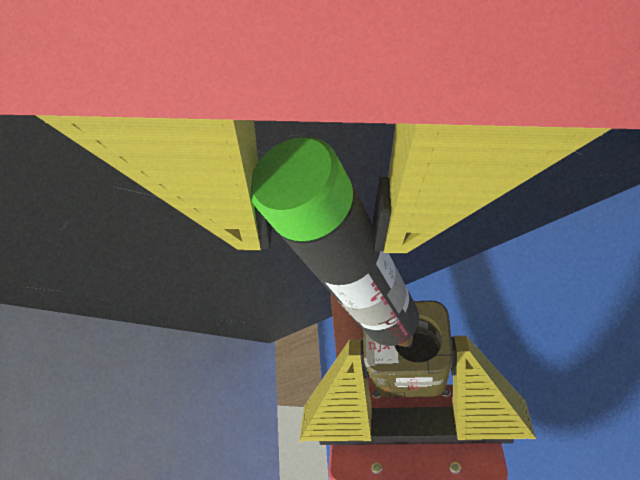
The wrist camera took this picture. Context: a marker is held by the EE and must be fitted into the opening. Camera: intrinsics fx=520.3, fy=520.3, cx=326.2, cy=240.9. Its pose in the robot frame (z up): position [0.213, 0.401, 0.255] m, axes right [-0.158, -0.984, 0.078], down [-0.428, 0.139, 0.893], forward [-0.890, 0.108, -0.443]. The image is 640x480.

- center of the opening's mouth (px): (417, 338)
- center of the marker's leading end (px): (409, 344)
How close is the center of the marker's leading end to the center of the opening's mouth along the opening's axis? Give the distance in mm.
Unclear when looking along the axis: probably 10 to 32 mm. A side view would help.
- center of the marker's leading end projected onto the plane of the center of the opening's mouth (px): (410, 359)
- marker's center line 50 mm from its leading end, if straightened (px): (406, 297)
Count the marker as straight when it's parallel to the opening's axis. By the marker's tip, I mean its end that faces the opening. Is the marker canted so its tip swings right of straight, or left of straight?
Right
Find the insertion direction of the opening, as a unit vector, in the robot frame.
[-1.00, 0.00, 0.00]
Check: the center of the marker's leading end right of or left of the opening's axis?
left
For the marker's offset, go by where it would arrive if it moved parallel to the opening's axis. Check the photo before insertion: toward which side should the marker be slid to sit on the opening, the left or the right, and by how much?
The right, 3.3 mm
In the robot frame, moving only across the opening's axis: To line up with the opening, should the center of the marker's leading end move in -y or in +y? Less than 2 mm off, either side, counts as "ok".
-y
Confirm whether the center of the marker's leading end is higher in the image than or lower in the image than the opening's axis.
lower
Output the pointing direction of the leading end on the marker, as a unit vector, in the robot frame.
[-0.98, -0.17, 0.06]
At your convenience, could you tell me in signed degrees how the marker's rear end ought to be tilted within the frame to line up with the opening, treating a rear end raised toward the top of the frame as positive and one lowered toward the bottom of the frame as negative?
-2°
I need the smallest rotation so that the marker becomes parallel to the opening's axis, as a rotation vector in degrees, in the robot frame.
[0, -3, -10]
